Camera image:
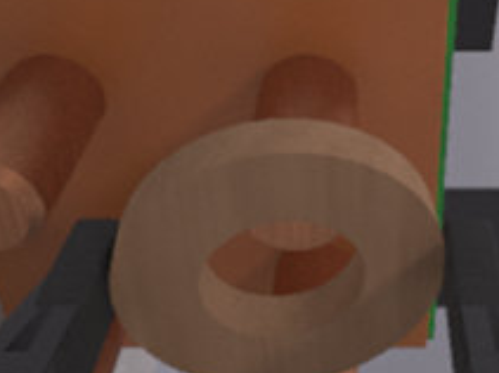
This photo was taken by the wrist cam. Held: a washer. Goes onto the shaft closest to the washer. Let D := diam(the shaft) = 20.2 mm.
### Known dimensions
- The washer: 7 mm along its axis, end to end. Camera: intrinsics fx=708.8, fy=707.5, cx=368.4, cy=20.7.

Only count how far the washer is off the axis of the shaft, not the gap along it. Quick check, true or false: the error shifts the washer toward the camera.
True

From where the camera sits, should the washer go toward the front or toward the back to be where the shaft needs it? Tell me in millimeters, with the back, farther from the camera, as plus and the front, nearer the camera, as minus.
+12 mm

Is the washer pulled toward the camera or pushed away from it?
pulled

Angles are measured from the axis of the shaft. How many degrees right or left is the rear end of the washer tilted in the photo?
8° right.

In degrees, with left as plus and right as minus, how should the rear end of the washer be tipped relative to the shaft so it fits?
+8°

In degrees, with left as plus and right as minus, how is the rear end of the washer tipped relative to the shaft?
-8°
